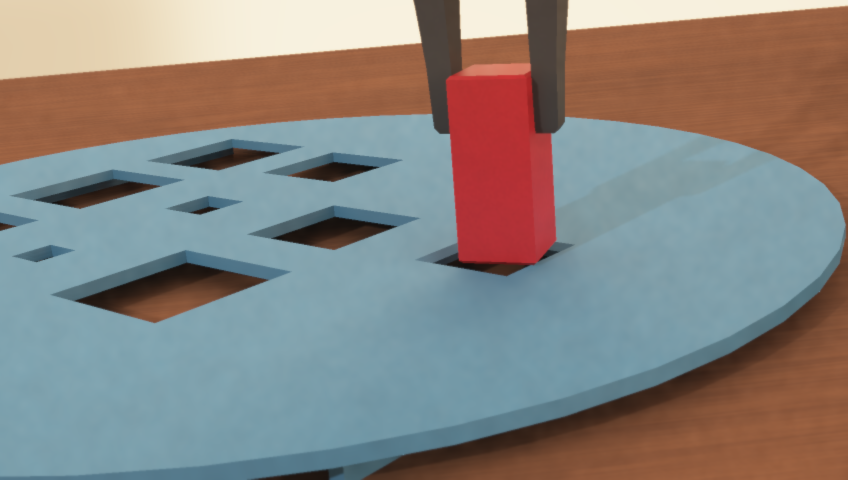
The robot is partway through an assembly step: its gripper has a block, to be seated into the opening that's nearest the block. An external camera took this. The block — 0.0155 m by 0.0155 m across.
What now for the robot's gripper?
Turn the block 20 degrees clockwise, as seen from its rear end. Move the block 2.7 mm left and 1.7 mm away from the camera. Then slide it straight in.
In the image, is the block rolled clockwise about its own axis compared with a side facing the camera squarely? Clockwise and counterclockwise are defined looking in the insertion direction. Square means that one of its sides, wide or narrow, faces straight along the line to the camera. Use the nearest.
yes
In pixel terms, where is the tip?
(508, 253)
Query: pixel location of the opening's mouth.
(495, 252)
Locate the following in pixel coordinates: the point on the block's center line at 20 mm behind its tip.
(502, 154)
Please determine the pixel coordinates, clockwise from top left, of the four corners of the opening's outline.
(425, 258), (486, 234), (564, 245), (504, 272)
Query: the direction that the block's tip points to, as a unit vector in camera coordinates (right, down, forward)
[0.08, 0.96, 0.27]
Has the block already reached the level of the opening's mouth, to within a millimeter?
yes
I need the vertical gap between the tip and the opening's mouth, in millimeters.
0.1
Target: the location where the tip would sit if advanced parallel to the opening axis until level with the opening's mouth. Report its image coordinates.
(508, 253)
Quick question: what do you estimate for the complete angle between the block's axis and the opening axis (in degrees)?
0
